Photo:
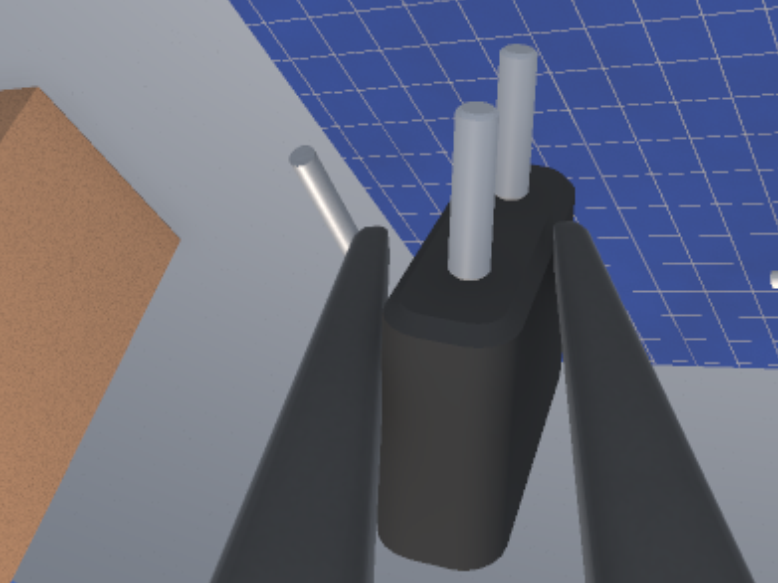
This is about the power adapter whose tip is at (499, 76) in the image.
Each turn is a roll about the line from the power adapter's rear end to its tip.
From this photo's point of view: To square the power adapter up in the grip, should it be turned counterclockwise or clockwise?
counterclockwise
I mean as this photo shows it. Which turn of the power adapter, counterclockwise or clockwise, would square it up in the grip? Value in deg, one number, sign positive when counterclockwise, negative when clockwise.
15
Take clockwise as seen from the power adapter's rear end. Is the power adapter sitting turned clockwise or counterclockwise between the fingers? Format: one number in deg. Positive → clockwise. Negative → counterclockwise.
-15
